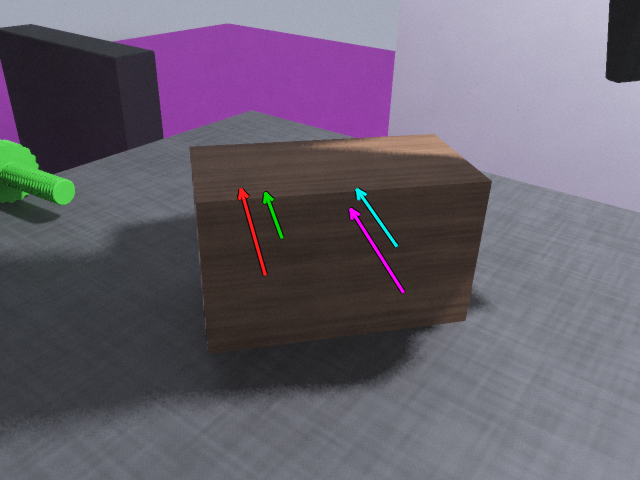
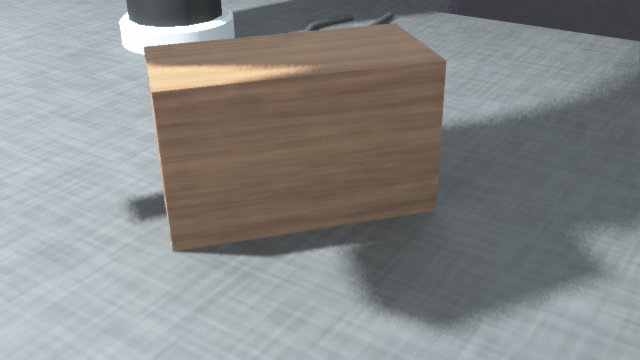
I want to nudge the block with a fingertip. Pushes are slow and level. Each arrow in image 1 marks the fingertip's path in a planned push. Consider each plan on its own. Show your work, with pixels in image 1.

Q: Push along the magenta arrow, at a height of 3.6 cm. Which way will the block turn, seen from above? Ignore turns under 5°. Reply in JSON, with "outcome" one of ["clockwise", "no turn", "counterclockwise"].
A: Center of mass: [330, 235]
Path: [402, 291] to [351, 209]
Looking along the push, its line passes 1.7 cm right of the center of mass.
Pushing on the right turns it counterclockwise.
Answer: {"outcome": "counterclockwise"}

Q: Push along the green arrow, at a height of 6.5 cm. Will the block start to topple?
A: Center of mass: [330, 235]
Path: [281, 237] to [265, 193]
The push is 6.5 cm up, and the edge of the base is 3.5 cm past the center of mass.
Tipping takes table friction over about 0.5, and most tables have less.
Answer: No

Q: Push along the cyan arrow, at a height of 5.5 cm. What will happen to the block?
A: Center of mass: [330, 235]
Path: [396, 245] to [357, 190]
Looking along the push, its line passes 1.4 cm right of the center of mass.
Pushing on the right turns it counterclockwise.
Answer: It slides, and turns counterclockwise by about 25° (seen from above).
